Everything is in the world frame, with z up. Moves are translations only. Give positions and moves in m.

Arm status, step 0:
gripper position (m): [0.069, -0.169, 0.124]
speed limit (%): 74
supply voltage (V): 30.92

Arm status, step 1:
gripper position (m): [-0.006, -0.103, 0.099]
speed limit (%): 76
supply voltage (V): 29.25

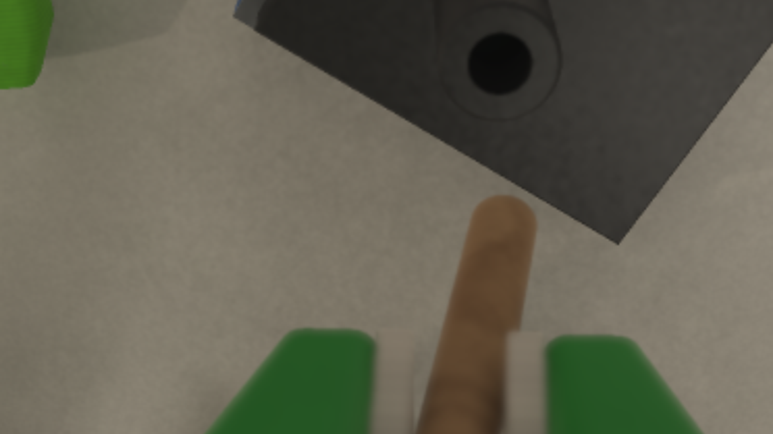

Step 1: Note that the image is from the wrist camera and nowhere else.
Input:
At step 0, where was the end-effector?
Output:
[0.069, -0.169, 0.124]
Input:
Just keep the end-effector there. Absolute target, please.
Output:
[-0.006, -0.103, 0.099]
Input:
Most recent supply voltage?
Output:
29.25 V
